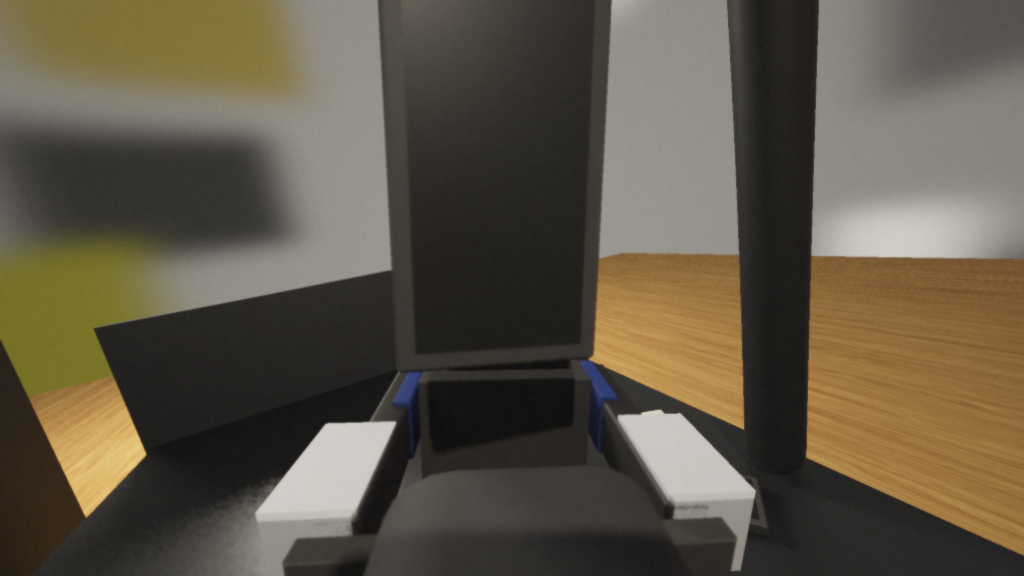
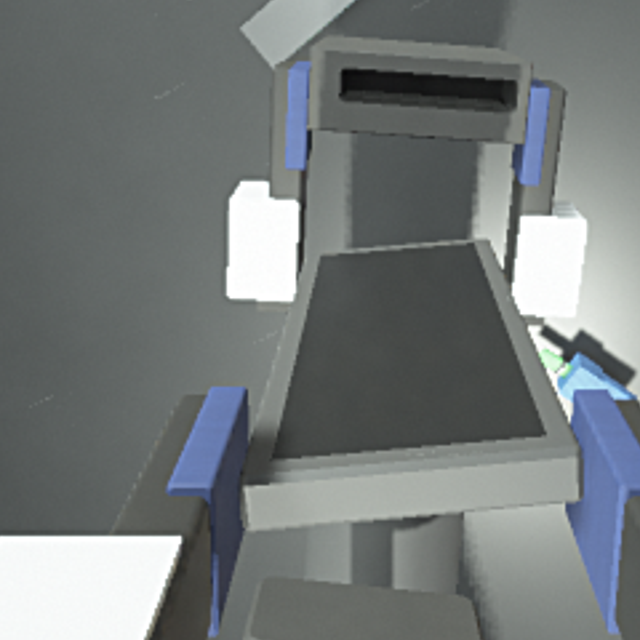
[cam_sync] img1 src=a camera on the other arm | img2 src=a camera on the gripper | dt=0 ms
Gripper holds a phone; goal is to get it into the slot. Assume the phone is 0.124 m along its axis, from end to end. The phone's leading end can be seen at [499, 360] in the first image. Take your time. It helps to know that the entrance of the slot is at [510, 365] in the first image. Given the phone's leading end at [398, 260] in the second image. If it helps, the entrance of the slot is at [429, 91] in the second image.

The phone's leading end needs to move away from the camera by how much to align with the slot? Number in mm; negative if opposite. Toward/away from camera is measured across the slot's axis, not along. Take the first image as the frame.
47.5
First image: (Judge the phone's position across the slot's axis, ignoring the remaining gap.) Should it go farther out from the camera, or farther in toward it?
Farther out from the camera, 47.5 mm.
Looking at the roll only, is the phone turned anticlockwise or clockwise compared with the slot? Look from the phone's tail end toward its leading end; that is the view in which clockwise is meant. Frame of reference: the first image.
Anticlockwise
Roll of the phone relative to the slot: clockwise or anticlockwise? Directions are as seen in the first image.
Anticlockwise
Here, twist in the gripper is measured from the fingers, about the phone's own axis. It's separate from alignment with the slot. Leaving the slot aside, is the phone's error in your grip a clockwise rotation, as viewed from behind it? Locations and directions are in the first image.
No
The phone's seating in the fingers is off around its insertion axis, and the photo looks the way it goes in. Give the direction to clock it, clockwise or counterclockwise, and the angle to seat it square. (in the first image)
clockwise, 6°
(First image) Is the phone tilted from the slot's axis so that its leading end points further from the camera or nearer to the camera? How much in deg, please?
0°
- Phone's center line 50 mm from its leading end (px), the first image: [499, 172]
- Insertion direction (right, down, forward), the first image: [-0.01, 0.99, 0.16]
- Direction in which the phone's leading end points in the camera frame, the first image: [-0.01, 0.99, 0.16]
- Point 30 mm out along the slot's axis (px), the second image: [435, 102]
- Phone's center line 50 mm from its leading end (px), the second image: [402, 321]
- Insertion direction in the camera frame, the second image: [-0.05, -0.22, 0.97]
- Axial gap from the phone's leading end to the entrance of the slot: 21.0 mm
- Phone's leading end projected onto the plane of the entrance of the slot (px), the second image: [397, 240]
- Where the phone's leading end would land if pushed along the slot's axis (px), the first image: [498, 430]
